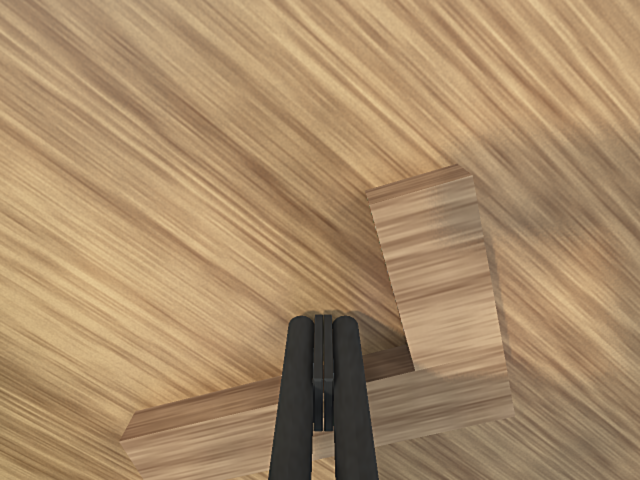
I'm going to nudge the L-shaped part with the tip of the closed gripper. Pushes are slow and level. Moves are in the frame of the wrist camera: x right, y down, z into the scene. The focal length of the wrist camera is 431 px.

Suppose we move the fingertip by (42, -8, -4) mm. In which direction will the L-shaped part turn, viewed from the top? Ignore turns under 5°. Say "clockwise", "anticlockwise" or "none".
clockwise

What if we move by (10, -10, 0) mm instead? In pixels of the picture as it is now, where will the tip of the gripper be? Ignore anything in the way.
(356, 305)
